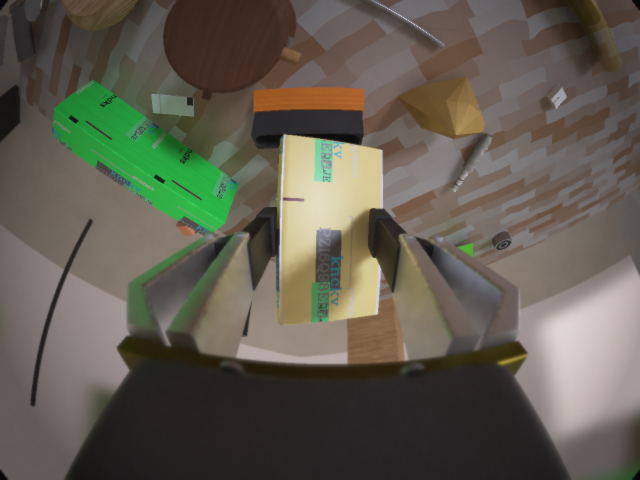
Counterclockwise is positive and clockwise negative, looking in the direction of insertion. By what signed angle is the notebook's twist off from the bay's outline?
-20.5°

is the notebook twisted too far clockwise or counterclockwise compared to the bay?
clockwise

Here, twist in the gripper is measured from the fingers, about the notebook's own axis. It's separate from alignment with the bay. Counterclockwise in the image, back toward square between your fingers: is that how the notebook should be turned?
Yes

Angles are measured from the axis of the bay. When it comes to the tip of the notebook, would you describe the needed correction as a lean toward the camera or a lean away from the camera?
Away

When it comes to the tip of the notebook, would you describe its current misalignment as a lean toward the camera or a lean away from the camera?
Toward

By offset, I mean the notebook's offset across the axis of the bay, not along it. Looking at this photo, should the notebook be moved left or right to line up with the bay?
It should be moved left.

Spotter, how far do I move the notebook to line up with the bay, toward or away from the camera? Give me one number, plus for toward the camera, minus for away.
-7.7 mm

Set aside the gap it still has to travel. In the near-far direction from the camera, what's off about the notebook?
It's too near the camera.

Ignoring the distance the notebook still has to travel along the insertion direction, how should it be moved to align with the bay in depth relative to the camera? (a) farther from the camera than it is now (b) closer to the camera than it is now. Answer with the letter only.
a
